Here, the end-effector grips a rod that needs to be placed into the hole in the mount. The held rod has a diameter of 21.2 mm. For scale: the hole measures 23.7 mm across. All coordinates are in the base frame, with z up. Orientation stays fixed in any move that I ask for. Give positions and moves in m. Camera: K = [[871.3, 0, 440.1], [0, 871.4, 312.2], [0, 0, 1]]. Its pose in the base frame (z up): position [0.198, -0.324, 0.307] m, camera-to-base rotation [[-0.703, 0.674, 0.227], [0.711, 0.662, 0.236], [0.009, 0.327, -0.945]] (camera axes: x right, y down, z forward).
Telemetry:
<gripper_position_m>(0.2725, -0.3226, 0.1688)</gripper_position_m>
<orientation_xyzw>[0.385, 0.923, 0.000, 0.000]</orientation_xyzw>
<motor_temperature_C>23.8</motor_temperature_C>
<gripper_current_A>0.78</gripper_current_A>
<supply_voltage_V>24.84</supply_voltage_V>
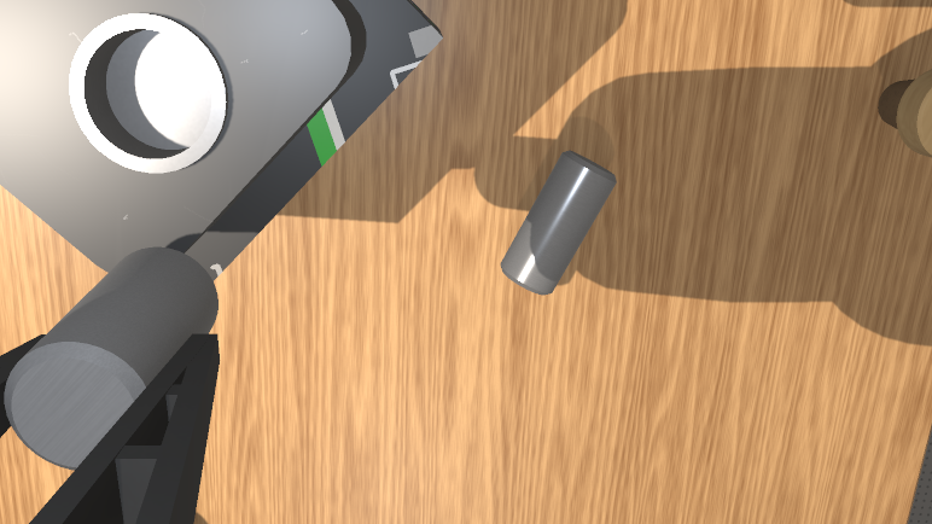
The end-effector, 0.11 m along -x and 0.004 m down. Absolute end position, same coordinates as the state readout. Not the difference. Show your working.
Now at (0.2725, -0.3226, 0.1688)
Move by (-0.1100, 0.0000, -0.0040)
x: 0.2725 - 0.1100 = 0.1625
y: -0.3226 + 0.0000 = -0.3226
z: 0.1688 - 0.0040 = 0.1648
=> (0.1625, -0.3226, 0.1648)

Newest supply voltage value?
24.84 V

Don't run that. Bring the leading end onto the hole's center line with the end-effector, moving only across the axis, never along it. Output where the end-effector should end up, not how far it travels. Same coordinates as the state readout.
(0.2469, -0.3498, 0.1688)
